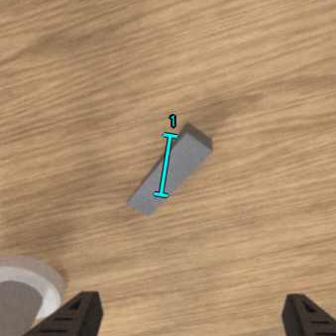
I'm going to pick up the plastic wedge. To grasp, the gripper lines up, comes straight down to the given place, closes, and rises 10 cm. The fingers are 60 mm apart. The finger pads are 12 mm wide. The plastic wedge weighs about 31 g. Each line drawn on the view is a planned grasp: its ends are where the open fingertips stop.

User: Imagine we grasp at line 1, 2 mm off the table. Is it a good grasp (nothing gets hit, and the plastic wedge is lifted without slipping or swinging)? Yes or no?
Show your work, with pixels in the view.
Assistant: Open fingertips: (160, 194) and (170, 135)
Way in: a finger hits the plastic wedge at (175, 145).
Answer: No
